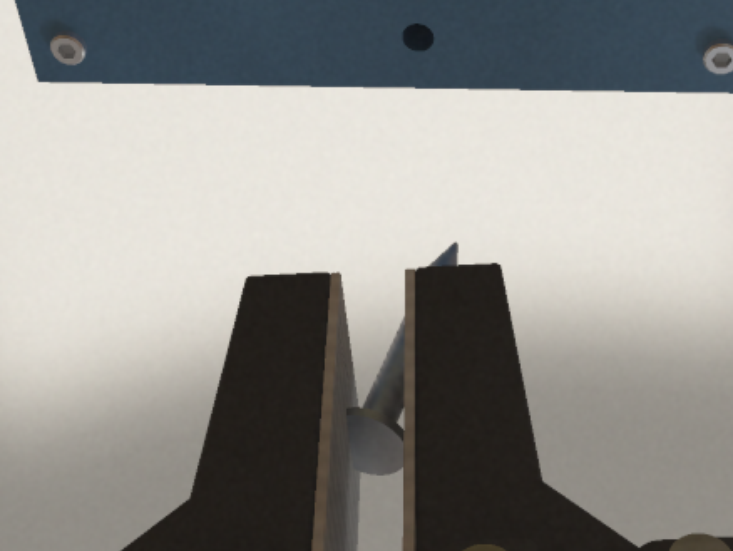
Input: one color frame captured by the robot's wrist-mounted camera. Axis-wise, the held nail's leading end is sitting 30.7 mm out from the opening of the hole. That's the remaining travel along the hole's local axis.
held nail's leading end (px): [455, 244]
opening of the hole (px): [418, 37]
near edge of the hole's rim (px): [420, 24]
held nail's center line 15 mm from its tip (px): [413, 339]
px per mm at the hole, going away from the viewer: 7.1
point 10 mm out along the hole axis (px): [407, 83]
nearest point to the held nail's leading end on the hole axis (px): [382, 194]
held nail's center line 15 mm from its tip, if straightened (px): [440, 342]
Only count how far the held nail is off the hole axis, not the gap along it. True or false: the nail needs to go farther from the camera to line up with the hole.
False
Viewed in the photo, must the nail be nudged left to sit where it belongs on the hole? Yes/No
Yes
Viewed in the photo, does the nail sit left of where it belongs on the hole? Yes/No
No
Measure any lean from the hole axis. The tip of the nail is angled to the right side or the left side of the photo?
It is angled to the right side.
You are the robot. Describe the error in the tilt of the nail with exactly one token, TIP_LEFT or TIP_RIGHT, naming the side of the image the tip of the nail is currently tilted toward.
TIP_RIGHT
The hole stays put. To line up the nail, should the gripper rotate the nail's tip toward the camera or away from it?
Rotate the tip 2° away from the camera.
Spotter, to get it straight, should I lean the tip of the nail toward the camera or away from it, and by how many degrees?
Away from the camera, 2°
